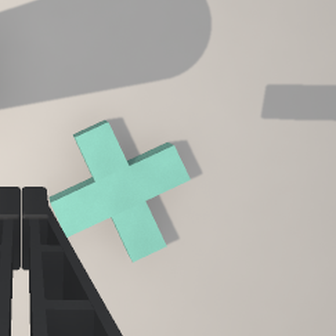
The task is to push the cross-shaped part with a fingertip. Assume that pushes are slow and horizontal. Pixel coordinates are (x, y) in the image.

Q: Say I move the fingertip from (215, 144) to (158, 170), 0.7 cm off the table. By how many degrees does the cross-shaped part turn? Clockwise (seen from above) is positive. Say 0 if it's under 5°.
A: 0
